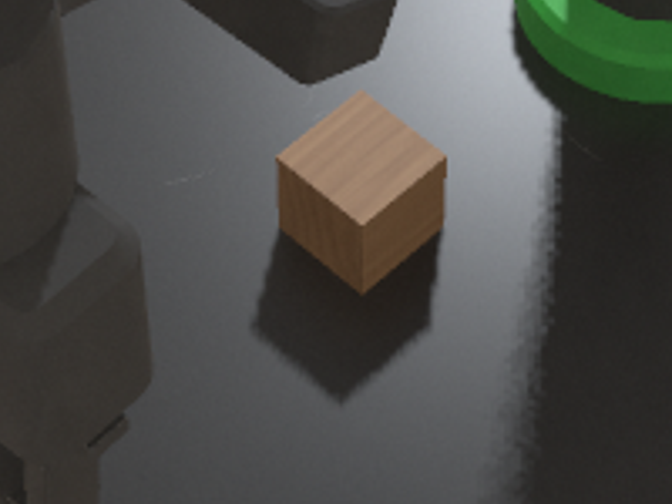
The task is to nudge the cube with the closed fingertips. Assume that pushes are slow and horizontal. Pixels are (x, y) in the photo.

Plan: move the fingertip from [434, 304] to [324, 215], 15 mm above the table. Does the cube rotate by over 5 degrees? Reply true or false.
true
